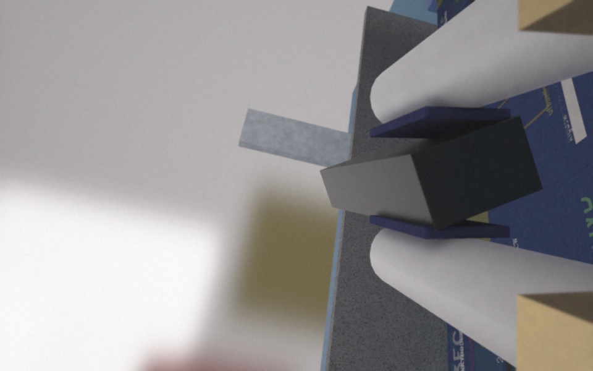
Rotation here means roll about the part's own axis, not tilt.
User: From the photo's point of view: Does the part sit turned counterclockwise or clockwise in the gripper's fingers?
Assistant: Counterclockwise
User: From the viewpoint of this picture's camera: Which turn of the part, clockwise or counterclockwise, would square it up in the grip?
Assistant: Clockwise
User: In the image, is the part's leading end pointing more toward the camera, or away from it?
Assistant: Away
